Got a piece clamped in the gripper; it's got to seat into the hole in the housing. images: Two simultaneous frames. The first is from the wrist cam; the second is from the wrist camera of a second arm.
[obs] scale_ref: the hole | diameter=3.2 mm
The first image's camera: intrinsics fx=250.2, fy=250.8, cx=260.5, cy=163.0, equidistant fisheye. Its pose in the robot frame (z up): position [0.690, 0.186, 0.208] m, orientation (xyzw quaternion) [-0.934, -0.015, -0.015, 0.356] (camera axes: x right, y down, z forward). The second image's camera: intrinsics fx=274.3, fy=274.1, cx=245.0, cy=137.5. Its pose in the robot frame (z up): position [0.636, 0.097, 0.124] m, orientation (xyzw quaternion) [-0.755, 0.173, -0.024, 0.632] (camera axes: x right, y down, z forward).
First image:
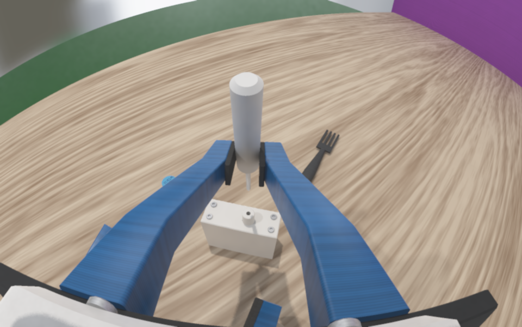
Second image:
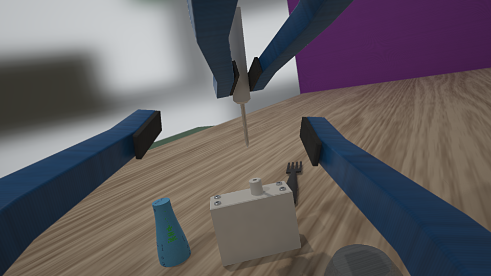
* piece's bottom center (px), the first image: (248, 190)
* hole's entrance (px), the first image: (248, 213)
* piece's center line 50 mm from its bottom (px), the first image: (247, 148)
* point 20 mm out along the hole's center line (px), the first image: (248, 197)
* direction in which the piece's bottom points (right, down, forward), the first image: [-0.03, 0.49, 0.87]
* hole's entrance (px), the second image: (254, 179)
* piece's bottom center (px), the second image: (247, 147)
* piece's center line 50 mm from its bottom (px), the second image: (239, 77)
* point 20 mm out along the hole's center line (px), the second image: (249, 153)
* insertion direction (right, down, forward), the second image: [0.18, 0.96, 0.20]
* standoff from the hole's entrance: 23.3 mm
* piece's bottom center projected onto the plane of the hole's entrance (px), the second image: (253, 178)
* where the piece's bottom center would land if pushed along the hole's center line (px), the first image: (248, 209)

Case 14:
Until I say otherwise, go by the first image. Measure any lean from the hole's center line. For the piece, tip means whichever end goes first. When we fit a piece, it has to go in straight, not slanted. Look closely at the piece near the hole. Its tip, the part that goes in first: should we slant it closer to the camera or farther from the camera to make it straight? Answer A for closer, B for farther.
A

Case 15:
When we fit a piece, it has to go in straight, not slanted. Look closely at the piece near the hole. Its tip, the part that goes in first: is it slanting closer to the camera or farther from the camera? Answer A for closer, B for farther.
B

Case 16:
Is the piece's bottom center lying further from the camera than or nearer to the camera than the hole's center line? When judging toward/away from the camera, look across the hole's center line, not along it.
further

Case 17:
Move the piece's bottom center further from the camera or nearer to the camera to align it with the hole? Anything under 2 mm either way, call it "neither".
nearer
